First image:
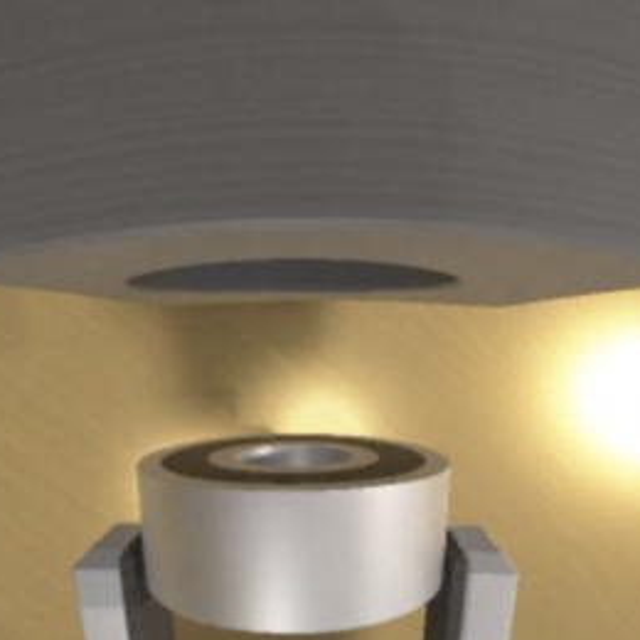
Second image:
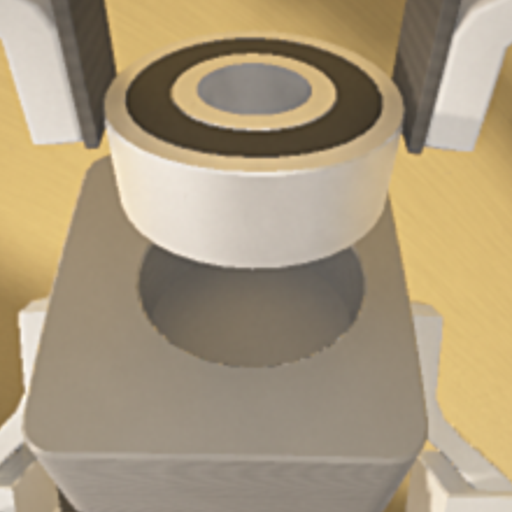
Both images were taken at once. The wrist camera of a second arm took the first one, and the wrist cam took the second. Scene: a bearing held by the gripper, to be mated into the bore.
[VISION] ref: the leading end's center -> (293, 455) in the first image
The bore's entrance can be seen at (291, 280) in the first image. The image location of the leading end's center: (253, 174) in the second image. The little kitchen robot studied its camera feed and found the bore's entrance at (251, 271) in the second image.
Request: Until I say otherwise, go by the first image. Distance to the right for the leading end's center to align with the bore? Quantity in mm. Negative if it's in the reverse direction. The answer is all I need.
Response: 0
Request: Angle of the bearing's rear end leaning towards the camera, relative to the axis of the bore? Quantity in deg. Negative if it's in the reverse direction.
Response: 0
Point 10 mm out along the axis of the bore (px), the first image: (292, 360)
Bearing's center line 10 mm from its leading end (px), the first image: (293, 530)
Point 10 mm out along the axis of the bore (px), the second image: (252, 231)
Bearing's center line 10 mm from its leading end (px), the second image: (253, 119)
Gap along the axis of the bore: 22 mm
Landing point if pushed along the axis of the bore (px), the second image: (251, 271)
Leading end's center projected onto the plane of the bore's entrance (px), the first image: (291, 280)
